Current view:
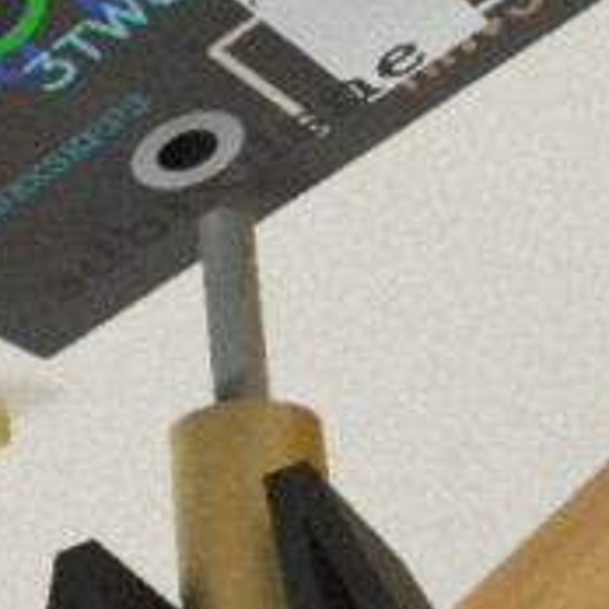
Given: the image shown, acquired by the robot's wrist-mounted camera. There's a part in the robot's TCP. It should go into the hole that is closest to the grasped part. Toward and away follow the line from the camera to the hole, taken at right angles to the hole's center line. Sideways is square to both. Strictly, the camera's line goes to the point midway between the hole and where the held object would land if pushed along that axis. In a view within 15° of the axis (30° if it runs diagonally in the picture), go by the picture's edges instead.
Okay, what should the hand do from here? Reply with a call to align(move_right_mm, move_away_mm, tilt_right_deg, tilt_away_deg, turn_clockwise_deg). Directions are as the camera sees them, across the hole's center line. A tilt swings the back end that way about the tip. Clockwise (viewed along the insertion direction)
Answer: align(-0.7, -4.0, 14, -3, 0)
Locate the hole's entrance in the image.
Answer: (187, 150)
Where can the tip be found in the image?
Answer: (225, 214)
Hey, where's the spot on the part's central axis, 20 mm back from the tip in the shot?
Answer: (247, 456)
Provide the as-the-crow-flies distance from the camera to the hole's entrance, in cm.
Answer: 14.1 cm
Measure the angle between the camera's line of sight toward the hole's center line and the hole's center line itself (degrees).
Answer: 54
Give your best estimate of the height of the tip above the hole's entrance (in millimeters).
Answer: 4.0
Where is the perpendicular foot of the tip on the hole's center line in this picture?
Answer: (204, 190)
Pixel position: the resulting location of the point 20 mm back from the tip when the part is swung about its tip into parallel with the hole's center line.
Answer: (317, 433)
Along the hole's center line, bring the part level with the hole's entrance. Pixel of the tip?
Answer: (208, 174)
